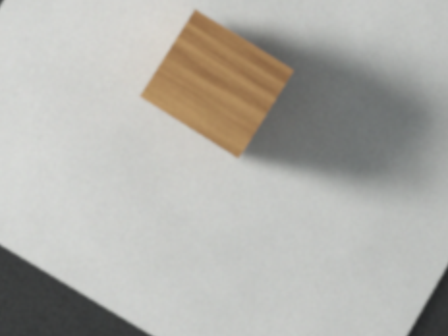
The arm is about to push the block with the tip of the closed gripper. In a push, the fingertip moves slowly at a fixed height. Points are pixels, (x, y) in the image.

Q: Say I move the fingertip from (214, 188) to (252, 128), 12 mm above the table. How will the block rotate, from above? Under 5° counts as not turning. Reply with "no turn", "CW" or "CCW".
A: CCW
